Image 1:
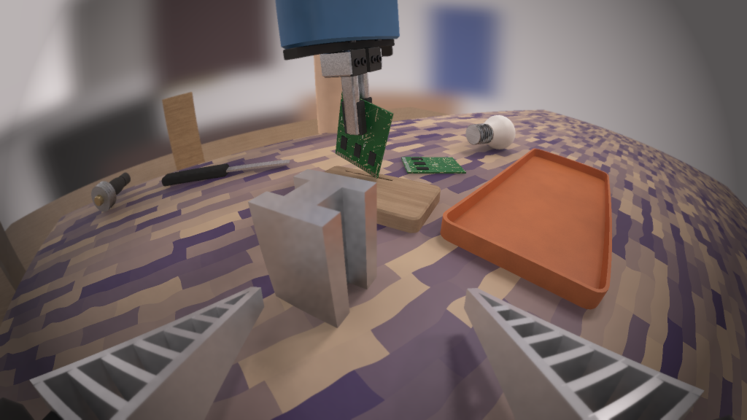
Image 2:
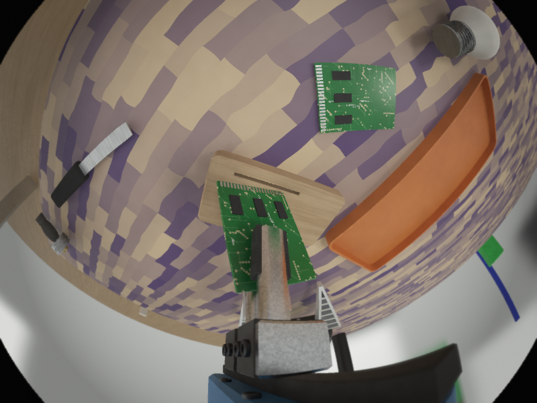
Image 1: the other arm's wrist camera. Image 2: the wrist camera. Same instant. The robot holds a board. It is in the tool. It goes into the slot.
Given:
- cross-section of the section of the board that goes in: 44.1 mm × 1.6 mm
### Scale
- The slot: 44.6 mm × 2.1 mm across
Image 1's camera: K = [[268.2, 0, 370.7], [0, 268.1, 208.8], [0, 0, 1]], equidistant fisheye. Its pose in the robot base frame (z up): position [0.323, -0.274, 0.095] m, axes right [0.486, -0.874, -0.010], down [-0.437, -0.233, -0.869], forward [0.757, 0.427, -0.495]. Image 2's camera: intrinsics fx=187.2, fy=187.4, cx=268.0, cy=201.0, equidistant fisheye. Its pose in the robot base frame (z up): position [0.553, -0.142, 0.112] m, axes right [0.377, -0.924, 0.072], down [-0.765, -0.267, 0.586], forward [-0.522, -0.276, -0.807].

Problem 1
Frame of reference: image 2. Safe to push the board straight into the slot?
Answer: No. Swing the board's rear end 11.2° left and 18.0° towards the camera, pivoting on its leading end. Roll it 5.4° counterclockwise, as seen from its rear end. Shift the board 9.7 mm right and 3.2 mm away from the camera. Then guide it straight in.
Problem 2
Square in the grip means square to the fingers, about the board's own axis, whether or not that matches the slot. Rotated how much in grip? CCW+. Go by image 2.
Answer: -5.7°
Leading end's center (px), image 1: (355, 165)
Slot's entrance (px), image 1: (367, 175)
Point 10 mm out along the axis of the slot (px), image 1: (367, 163)
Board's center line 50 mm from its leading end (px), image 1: (364, 111)
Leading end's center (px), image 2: (252, 187)
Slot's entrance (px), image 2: (268, 184)
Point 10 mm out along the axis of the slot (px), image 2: (269, 193)
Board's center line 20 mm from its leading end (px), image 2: (260, 215)
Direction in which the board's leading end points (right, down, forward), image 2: [-0.27, -0.78, 0.57]
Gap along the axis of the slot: 7.2 mm
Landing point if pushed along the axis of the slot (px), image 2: (252, 181)
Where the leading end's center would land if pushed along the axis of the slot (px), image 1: (356, 173)
